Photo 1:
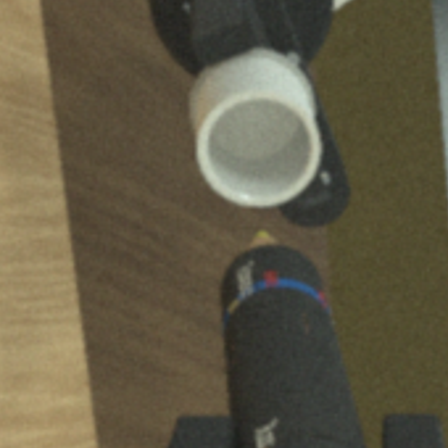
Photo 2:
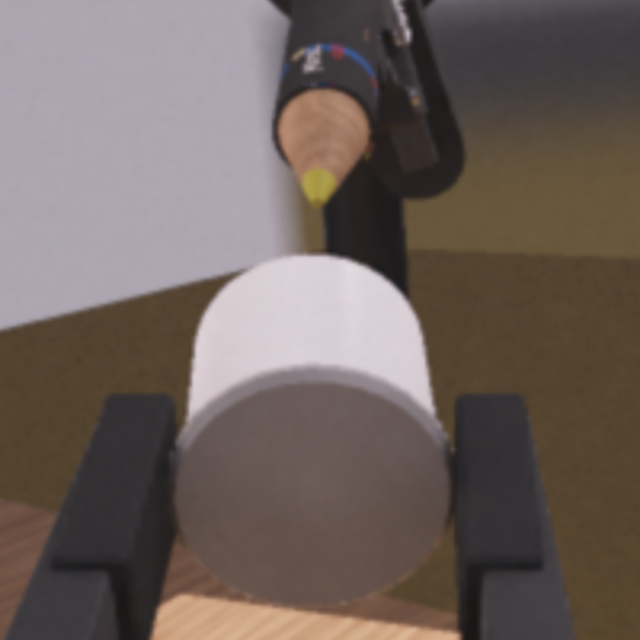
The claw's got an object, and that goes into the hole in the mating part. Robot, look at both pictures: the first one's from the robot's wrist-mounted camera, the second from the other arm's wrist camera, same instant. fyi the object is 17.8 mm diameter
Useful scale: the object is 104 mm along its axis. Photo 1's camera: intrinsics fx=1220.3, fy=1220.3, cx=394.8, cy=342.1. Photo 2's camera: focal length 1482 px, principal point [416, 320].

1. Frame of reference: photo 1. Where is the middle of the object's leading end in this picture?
[261, 235]
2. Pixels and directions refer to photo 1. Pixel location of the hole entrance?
[259, 149]
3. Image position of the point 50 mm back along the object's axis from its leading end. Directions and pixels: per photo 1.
[281, 347]
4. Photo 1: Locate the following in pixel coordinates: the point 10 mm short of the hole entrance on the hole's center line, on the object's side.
[261, 165]
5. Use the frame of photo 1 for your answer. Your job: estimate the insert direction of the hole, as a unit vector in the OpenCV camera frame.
[-0.15, -0.49, 0.86]
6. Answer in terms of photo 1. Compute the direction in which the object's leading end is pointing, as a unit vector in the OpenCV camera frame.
[-0.16, -0.43, 0.89]
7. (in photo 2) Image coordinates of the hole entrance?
[309, 356]
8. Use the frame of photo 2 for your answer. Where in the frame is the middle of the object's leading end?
[317, 202]
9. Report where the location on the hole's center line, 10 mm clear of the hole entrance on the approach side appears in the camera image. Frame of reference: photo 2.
[309, 318]
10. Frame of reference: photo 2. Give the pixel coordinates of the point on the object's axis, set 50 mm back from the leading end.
[328, 83]
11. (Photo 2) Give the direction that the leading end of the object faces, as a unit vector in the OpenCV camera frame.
[0.02, 0.50, -0.86]
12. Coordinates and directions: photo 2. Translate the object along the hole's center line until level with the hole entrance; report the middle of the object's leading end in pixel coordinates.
[323, 369]
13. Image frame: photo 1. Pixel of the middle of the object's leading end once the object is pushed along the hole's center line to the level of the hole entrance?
[248, 146]
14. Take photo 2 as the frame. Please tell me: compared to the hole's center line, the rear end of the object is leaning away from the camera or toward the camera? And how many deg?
Toward, 1 degree
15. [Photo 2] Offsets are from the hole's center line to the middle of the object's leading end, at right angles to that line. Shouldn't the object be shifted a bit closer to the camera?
Yes
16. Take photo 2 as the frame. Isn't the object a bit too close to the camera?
No
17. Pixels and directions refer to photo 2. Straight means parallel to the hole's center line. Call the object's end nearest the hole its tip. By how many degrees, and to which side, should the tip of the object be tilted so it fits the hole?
3° to the right
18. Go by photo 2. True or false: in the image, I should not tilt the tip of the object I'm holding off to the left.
True
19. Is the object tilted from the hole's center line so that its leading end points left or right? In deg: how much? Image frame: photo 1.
Left, 1 degree
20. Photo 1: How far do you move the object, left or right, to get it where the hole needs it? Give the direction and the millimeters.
2.3 mm right
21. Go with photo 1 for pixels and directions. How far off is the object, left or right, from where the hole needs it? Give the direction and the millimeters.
2.3 mm left
